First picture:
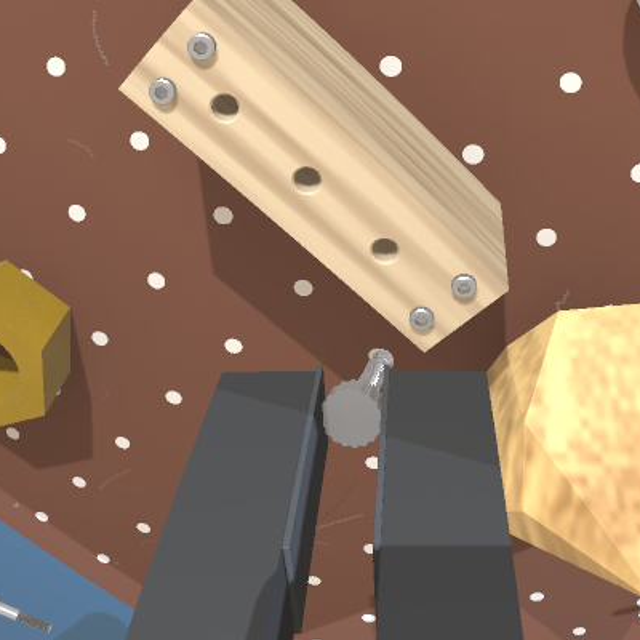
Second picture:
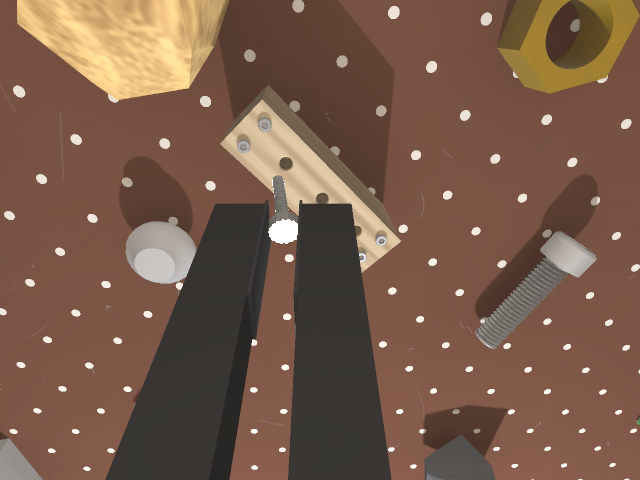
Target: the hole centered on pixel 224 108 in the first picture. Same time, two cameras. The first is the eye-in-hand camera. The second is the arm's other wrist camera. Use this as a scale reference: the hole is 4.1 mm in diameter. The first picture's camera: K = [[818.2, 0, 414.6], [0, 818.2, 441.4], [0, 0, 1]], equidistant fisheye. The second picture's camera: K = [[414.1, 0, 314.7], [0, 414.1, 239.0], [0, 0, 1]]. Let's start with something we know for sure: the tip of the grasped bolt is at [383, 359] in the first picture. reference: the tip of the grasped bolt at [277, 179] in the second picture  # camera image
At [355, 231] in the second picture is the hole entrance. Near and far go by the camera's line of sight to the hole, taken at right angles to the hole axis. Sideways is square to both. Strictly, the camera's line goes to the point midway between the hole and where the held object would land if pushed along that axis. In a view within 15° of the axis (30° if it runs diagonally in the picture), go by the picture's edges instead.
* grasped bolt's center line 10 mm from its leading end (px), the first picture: [368, 386]
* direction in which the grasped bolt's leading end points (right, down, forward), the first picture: [0.14, -0.42, 0.89]
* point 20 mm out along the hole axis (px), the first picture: [184, 160]
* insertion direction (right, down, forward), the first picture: [0.05, -0.66, 0.75]
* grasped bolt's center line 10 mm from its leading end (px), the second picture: [281, 204]
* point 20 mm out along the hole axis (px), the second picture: [364, 261]
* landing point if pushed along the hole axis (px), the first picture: [395, 269]
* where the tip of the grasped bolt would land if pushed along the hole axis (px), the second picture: [280, 153]
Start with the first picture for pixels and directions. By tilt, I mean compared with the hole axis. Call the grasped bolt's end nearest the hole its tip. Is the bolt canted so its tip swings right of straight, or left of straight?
Right
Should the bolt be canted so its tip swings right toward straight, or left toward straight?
Left
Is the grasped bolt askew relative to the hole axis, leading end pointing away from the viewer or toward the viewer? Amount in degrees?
13 degrees away
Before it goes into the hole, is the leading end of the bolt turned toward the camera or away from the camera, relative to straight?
away
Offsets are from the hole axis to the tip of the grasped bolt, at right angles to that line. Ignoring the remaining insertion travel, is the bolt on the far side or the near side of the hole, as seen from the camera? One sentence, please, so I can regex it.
It is on the far side.
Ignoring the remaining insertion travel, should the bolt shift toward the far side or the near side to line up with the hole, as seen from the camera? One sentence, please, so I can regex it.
It should shift toward the near side.
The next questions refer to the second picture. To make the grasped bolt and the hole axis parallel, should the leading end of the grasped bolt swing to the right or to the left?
right
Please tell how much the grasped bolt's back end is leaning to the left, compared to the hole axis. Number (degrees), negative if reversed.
-3
